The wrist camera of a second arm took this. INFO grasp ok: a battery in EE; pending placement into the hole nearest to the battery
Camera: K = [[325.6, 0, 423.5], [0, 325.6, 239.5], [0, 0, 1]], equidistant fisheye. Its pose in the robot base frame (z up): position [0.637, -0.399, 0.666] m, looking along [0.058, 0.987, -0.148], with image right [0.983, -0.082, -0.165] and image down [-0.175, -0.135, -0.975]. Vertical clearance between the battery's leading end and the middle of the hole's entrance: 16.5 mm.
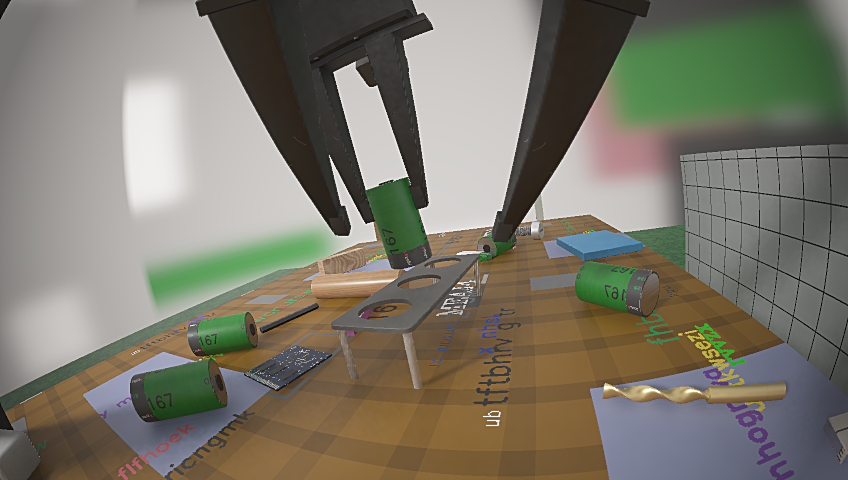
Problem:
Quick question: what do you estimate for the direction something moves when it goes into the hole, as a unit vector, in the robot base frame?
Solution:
[0.00, 0.00, -1.00]

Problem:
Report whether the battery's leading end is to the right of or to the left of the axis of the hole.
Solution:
Left

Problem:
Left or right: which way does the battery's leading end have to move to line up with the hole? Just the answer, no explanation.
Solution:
Right

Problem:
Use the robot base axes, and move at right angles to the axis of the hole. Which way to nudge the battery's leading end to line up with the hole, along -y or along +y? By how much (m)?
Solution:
Hard to tell from this view: probably between 0.0090 m -y and 0.0030 m +y. A closer look or another angle would help.

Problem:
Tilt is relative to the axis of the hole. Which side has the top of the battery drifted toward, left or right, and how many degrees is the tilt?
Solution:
Left, 8°

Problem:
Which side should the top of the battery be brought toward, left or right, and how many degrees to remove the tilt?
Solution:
Right, 8°

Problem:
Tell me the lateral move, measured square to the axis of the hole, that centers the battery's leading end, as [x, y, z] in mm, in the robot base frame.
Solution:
[2.8, -1.2, 0.0]

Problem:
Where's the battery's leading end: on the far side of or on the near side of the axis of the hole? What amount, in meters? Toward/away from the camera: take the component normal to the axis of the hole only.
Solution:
Unclear from this view: probably between 0.0050 m to the near side and 0.0070 m to the far side. A closer look or another angle would help.

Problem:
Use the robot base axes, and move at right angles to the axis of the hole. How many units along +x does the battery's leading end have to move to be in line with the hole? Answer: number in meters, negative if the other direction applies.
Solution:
0.0028
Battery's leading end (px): (411, 260)
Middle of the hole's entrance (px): (419, 281)
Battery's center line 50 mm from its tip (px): (391, 197)
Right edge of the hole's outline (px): (441, 277)
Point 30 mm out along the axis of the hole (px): (412, 242)
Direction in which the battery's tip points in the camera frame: [0.29, 0.93, 0.21]
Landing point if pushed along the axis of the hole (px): (415, 281)
